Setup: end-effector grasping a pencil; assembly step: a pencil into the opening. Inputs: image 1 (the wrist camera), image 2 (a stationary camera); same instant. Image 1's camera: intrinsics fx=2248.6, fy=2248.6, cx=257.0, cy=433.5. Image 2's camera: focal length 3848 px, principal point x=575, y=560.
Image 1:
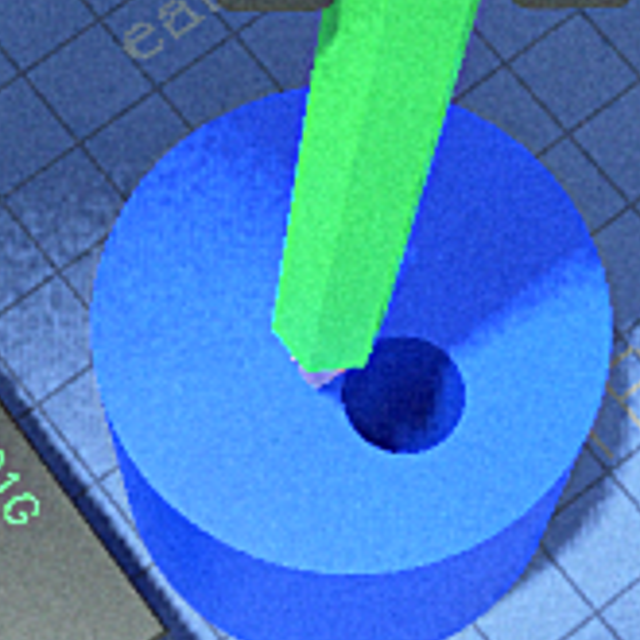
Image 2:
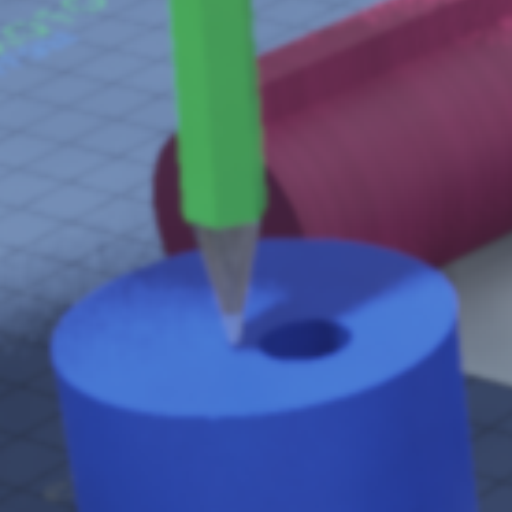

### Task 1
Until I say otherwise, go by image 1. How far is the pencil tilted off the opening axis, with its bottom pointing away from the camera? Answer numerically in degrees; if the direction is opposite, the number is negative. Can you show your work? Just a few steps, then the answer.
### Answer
If it were straight, the pencil would be seen about 18° from end-on
It's seen about 19° from end-on
Its upper end leans 19 - 18 = 1° further from the camera, so its bottom points nearer to the camera
=> -1
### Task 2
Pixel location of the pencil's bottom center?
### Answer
x=313, y=384
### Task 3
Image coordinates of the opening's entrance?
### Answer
x=403, y=394
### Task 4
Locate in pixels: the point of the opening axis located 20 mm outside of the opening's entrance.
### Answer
x=414, y=329
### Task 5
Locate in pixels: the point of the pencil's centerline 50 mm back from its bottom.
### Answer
x=359, y=185
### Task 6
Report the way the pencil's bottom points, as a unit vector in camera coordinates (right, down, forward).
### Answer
[-0.05, 0.30, 0.95]
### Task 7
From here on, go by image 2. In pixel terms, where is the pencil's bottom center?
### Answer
x=234, y=342
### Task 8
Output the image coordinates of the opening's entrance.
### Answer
x=305, y=340
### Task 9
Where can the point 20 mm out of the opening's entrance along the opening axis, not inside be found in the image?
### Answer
x=287, y=199
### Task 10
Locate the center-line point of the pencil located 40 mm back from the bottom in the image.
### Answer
x=214, y=50
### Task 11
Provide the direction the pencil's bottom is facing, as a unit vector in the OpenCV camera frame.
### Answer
[0.02, 0.88, 0.47]
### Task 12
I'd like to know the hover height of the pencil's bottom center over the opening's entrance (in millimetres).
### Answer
1.2 mm
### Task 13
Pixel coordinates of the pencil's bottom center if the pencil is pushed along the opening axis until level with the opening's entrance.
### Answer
x=235, y=351
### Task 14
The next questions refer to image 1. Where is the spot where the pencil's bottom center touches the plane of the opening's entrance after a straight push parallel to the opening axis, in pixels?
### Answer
x=313, y=388
